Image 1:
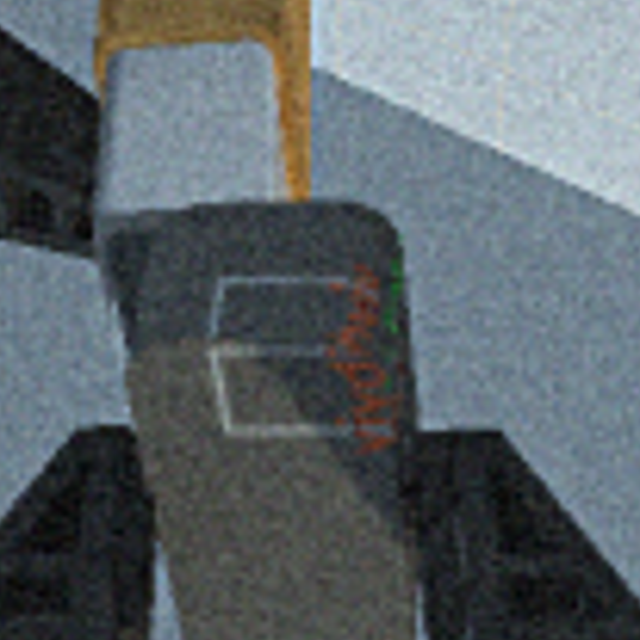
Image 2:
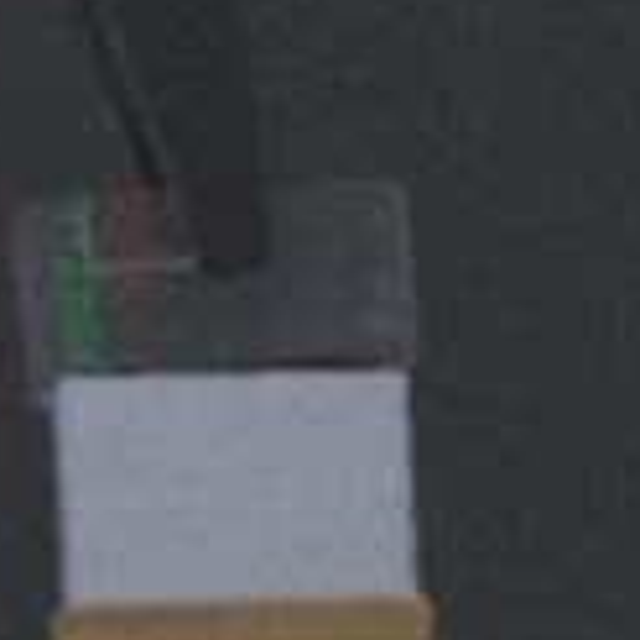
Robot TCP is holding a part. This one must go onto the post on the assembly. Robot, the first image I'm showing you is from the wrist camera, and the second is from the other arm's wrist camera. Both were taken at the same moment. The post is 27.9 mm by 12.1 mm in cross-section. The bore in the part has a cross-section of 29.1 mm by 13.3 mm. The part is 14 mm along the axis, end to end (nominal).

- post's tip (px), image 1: (202, 355)
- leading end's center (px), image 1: (299, 379)
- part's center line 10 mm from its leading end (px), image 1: (284, 479)
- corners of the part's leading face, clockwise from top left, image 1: (147, 200), (397, 194), (431, 536), (215, 536)
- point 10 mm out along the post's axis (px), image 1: (199, 458)
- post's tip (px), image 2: (227, 395)
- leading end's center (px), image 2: (222, 383)
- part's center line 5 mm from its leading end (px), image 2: (216, 323)
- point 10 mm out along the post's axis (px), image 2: (221, 272)
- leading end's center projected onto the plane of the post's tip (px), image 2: (224, 416)
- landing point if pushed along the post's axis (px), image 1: (299, 352)

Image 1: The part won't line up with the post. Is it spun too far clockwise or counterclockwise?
It's spun 2° too far counterclockwise.

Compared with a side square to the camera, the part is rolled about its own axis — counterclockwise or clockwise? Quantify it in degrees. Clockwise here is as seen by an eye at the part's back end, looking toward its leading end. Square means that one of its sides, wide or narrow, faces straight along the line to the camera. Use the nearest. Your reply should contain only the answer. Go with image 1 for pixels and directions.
13° counterclockwise

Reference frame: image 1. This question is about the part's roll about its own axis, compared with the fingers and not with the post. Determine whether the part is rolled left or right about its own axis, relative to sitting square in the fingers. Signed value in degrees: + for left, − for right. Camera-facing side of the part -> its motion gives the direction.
7

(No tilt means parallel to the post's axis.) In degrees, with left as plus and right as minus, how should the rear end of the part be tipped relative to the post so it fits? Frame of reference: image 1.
-6°

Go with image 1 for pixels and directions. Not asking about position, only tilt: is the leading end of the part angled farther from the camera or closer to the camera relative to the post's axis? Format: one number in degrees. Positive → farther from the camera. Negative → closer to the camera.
3
